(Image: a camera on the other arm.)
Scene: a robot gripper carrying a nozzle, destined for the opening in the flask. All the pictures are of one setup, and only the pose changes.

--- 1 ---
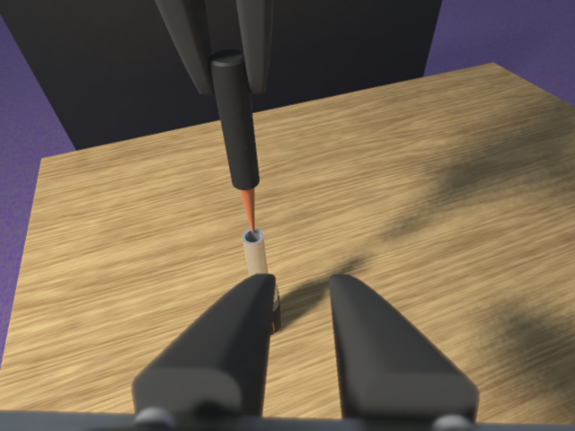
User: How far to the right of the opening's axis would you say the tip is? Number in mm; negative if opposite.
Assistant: 0.7

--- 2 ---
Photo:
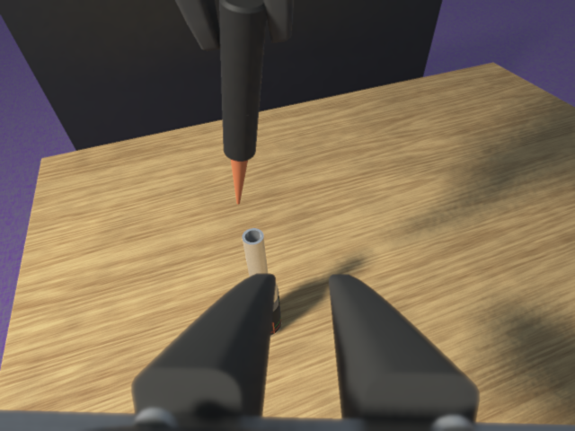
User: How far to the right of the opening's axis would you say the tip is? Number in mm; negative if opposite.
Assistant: -5.1

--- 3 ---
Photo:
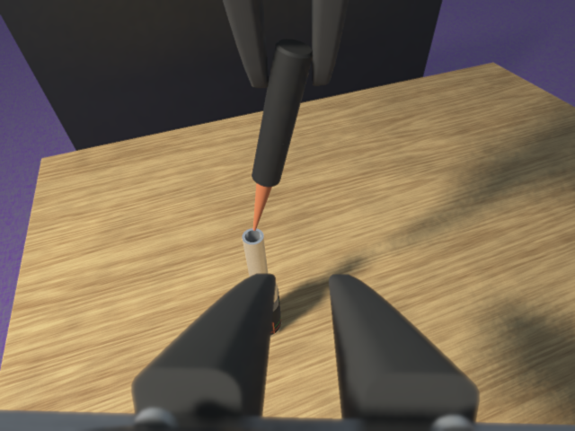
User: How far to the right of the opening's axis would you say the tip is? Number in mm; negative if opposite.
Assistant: 1.5

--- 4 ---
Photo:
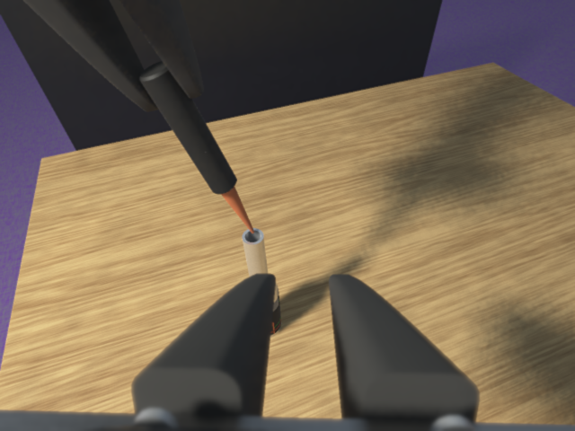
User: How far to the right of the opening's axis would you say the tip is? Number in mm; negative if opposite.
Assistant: 0.6

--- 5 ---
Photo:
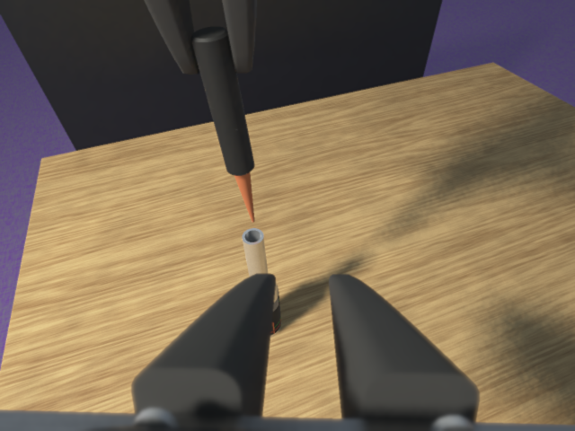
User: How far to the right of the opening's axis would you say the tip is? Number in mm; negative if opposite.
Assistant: 1.6

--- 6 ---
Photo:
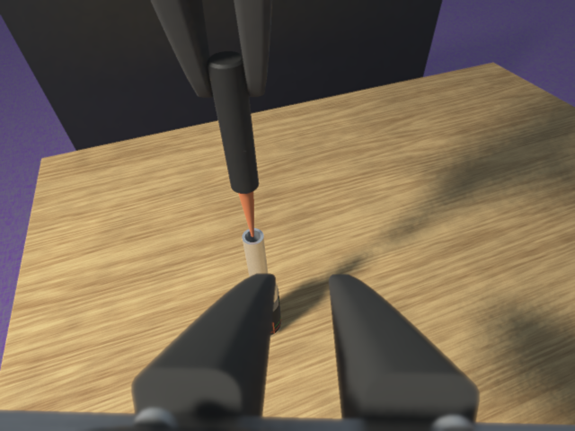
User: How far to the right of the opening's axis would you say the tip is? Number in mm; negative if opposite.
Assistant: 0.0

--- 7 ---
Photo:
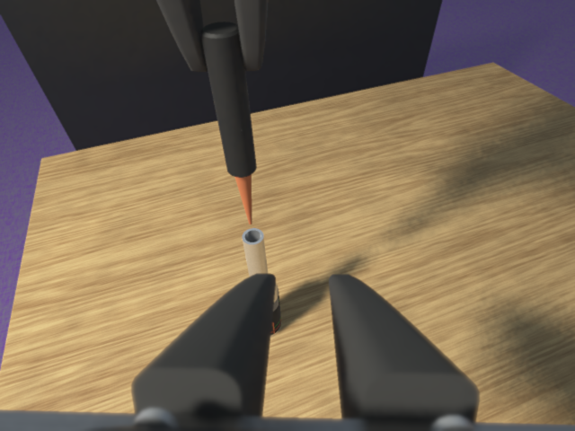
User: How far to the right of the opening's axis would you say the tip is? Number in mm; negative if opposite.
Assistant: -0.2

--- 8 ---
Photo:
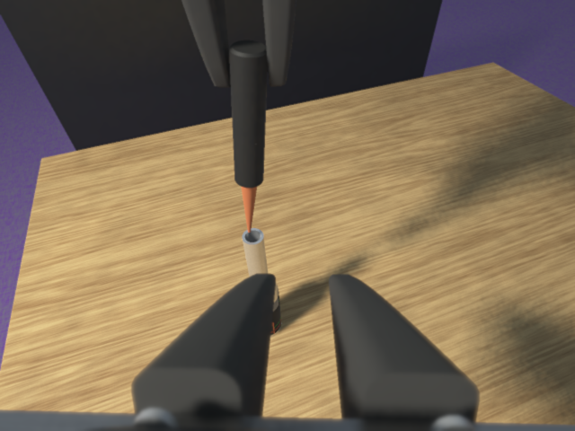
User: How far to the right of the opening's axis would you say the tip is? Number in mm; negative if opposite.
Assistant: -1.6
